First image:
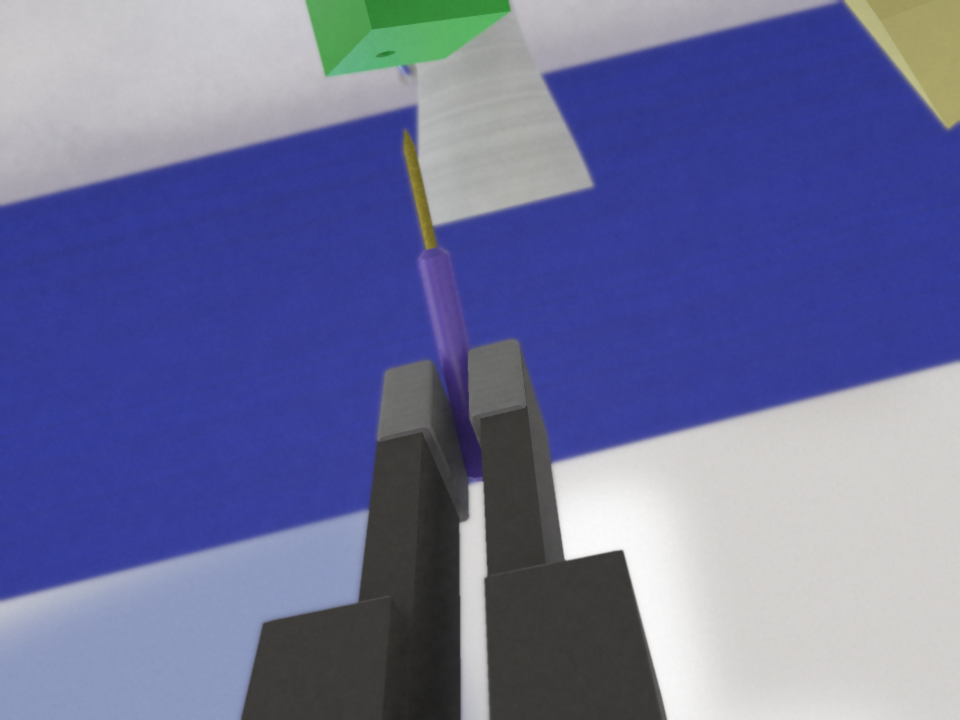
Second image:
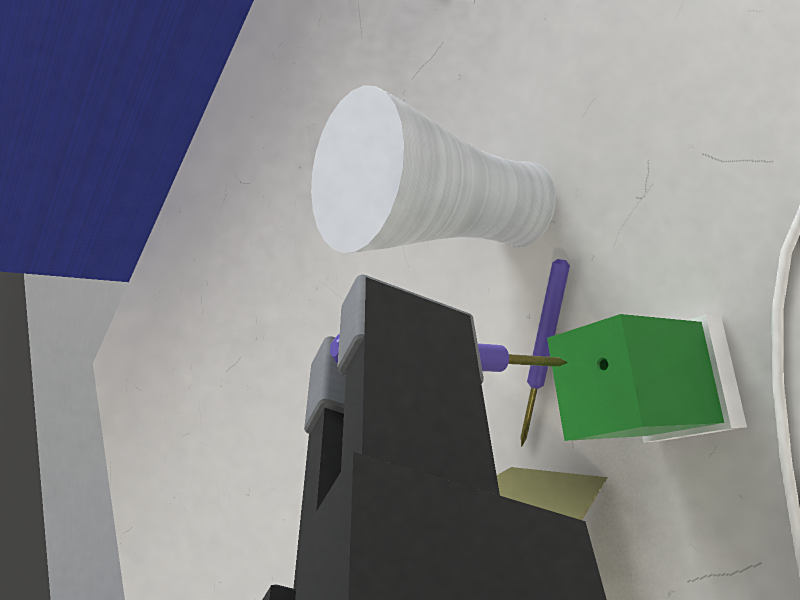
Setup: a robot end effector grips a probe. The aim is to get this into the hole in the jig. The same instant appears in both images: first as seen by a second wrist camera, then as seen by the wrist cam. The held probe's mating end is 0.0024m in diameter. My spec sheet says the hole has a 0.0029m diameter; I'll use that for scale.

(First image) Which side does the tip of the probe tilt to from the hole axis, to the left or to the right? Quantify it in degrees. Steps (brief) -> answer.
Tip at x=405, y=128
50 mm back along its center line: x=461, y=383
If it were straight, that would be at x=468, y=381
The difference has a component of 6.6 px to the left
At about 5.02 px/mm, that's 6.6 / 5.02 = 1.3 mm
Its tail end leans asin(1.3 / 50) = 1° that way, so its tip points to the right
Final answer: Right, 1 degree

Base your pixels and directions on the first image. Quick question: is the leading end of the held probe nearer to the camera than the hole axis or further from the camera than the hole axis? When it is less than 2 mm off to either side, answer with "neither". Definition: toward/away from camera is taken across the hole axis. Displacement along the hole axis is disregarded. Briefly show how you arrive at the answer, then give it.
The first image: tip at x=405, y=128, hole at x=385, y=54
The second image: tip at x=567, y=362, hole at x=602, y=364
Let g be the gap along the axis, d the offset away from the first image's camera, and s the offset to the right in the first image
s ≈ 0.2 mm
In the first image it looks 13.4 mm out along the axis: 0.98 g + 0.2 d = 13.4
In the second image it looks -0.3 mm across the axis (down is positive): -0.81 d + 0.59 s = -0.3
Solving: g = 13.6 mm, d = 0.5 mm
Final answer: neither
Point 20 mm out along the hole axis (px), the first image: x=412, y=162
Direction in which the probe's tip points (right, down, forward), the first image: [-0.21, -0.96, -0.18]
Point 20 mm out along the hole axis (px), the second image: x=551, y=363
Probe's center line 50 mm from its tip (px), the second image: x=414, y=353
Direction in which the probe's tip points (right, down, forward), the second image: [0.79, 0.09, 0.61]
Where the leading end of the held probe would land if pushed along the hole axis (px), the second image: x=601, y=363
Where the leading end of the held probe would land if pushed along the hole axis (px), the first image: x=386, y=54
